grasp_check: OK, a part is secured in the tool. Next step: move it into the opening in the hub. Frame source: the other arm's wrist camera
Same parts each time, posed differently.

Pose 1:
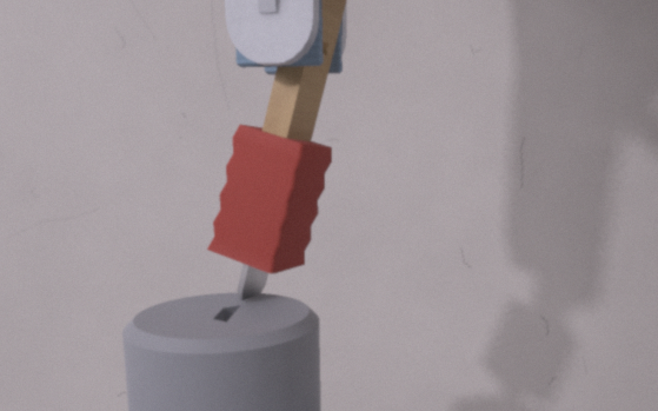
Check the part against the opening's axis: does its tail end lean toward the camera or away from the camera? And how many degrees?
6° toward

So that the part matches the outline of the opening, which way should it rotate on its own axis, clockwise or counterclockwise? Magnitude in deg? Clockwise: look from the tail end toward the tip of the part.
19° counterclockwise

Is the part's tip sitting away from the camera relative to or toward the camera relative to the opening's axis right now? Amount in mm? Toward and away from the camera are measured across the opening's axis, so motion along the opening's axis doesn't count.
9.9 mm away

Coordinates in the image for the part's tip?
[248, 296]

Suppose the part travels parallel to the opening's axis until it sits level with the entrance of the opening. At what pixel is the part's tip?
[248, 298]

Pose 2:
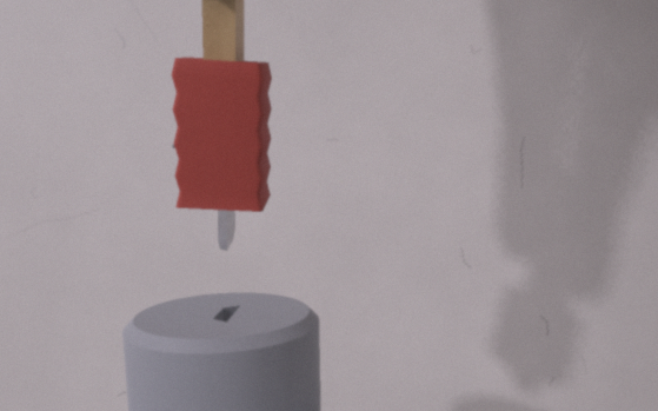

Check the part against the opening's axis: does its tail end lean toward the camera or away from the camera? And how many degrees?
8° toward

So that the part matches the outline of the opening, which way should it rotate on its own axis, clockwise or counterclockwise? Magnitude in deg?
4° clockwise

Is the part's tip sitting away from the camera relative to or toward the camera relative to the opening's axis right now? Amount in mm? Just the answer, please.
2.8 mm away

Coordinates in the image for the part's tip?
[226, 245]

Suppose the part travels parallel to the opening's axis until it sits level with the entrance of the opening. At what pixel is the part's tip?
[229, 309]

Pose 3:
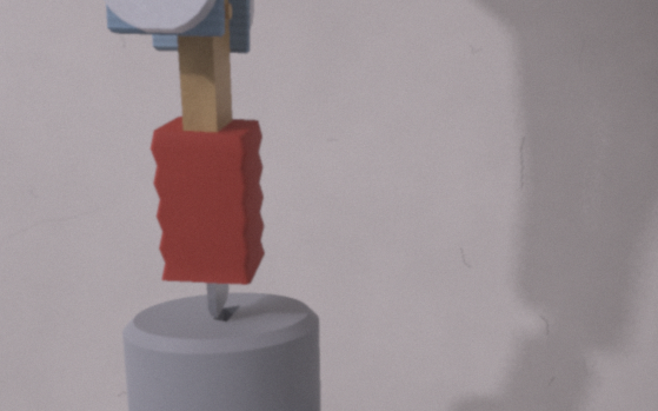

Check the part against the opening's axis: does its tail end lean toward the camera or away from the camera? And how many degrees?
12° toward

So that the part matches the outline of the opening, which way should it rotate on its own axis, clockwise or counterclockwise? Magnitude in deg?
0°

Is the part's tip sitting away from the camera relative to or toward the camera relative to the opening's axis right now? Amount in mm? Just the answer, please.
2.5 mm toward

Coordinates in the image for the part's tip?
[218, 308]

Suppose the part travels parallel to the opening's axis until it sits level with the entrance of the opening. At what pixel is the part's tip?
[218, 317]

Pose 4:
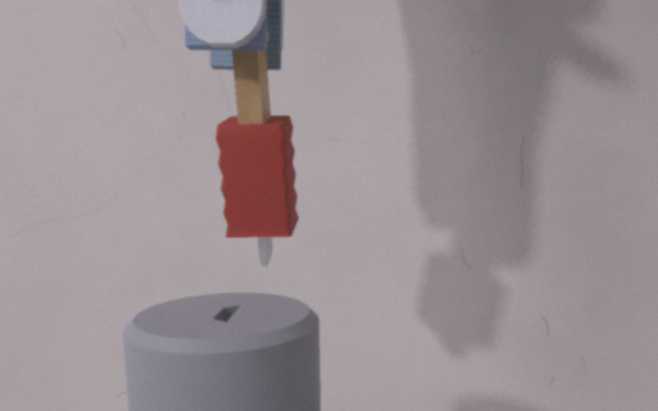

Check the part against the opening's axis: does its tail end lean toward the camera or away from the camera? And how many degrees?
10° toward

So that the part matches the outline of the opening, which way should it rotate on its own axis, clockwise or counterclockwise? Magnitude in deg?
0°

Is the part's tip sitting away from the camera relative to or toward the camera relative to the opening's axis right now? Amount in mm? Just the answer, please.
32.3 mm away

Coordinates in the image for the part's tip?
[266, 261]

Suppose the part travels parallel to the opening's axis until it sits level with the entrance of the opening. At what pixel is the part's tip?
[266, 274]

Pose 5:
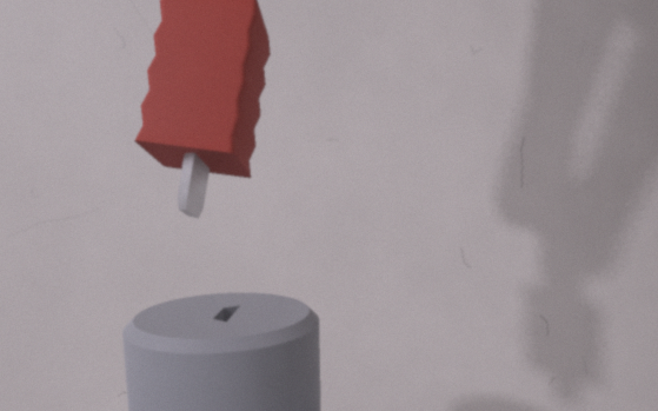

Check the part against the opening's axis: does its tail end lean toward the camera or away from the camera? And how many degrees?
15° away

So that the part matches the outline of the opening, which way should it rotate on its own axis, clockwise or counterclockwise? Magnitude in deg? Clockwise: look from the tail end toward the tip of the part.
1° clockwise

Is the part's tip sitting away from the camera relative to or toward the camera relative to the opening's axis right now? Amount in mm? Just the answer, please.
14.9 mm toward

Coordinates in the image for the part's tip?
[187, 213]

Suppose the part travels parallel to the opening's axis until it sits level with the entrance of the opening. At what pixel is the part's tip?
[195, 340]
